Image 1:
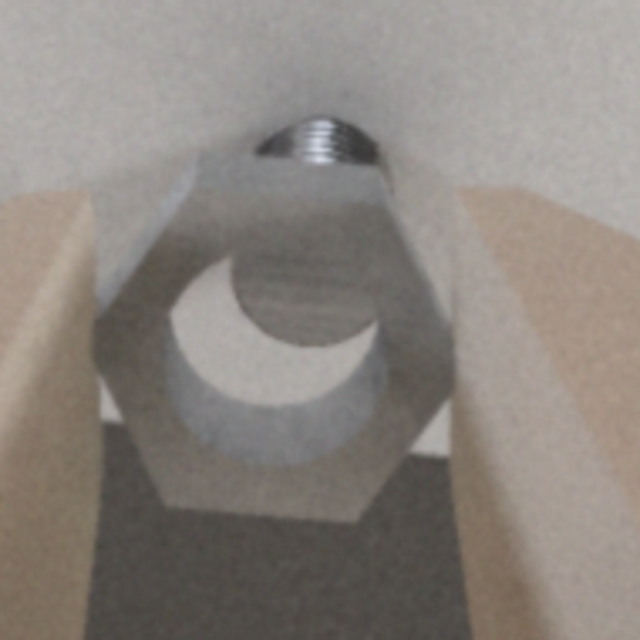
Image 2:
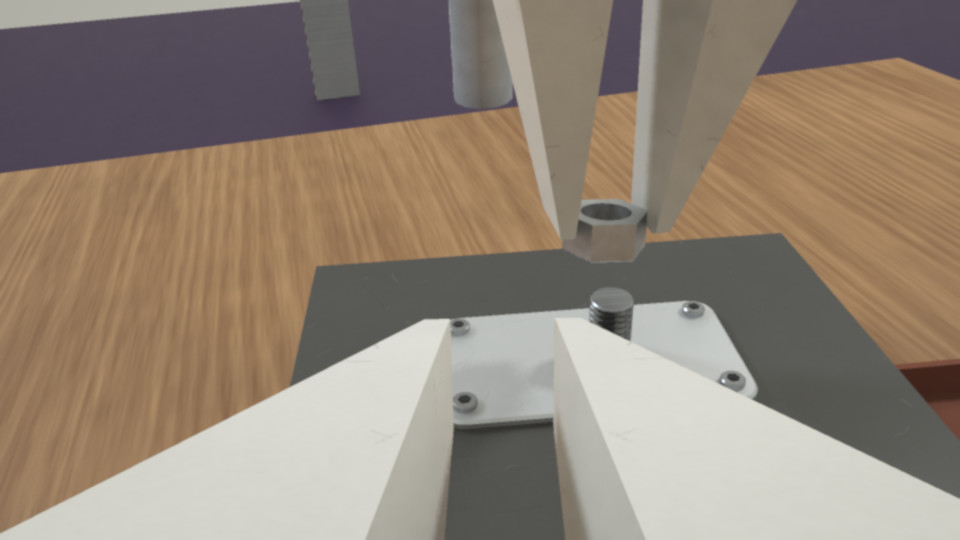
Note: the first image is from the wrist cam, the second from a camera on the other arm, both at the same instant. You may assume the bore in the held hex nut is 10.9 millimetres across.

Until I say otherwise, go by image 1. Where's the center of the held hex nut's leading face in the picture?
(274, 306)
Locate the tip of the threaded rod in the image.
(311, 274)
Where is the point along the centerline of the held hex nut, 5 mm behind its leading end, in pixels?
(274, 335)
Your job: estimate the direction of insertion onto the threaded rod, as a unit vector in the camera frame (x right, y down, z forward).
[0.07, -0.29, 0.95]
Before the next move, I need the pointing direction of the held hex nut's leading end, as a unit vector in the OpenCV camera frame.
[0.02, -0.17, 0.99]
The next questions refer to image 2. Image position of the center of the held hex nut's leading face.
(603, 248)
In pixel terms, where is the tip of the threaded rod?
(612, 298)
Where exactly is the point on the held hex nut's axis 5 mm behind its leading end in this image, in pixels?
(605, 226)
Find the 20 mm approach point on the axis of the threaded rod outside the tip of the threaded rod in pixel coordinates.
(616, 219)
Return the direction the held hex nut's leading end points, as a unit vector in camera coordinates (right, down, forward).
[0.00, 0.91, 0.41]
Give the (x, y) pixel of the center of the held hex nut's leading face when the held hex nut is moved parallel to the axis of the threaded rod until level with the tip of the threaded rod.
(601, 291)
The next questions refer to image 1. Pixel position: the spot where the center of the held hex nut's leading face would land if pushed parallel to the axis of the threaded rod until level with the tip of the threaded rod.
(284, 225)
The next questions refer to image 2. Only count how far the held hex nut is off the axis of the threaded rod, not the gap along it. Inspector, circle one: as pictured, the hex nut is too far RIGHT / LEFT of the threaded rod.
Left
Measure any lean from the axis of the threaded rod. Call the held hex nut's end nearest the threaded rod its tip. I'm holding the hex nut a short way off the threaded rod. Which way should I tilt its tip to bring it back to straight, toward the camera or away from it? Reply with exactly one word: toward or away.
away
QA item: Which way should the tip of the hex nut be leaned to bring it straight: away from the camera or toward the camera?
The tip should be leaned 7.8° away from the camera.
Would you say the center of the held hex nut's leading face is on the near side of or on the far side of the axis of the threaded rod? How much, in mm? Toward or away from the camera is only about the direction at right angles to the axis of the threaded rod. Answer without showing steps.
Far side, 2.4 mm
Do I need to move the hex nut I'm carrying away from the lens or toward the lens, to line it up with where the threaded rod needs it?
I need to move it toward the lens.
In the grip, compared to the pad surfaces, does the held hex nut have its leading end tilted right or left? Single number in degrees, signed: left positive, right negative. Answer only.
0.0
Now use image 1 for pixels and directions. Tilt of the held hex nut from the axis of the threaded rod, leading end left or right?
Left
